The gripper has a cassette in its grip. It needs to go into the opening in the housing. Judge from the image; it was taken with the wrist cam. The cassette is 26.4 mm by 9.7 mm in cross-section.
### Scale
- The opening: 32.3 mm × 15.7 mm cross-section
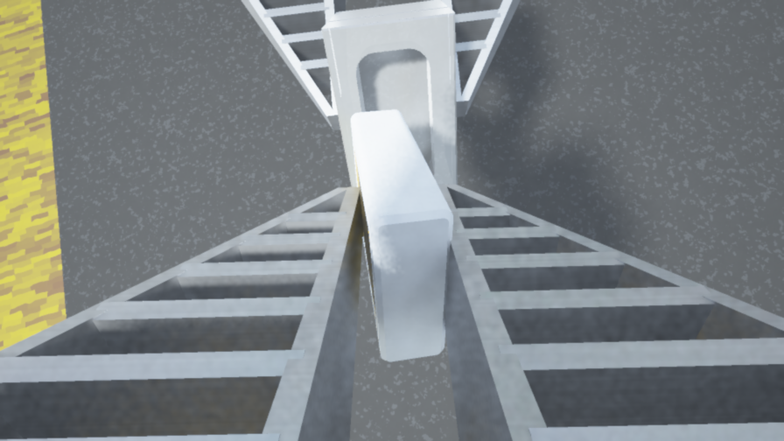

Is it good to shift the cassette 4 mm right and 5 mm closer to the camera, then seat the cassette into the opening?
Not yet. Swing the cassette's tail end 8 degrees left, pivoting on its leading end. Turn it 4 degrees counterclockwise, as seen from its tail end. Then make that move, and push it straight in.
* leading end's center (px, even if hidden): (379, 172)
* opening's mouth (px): (398, 126)
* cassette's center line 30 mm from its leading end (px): (405, 266)
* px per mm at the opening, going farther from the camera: 4.2
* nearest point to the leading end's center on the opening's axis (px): (399, 149)
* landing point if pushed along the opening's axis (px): (380, 147)
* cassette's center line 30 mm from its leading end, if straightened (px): (375, 268)
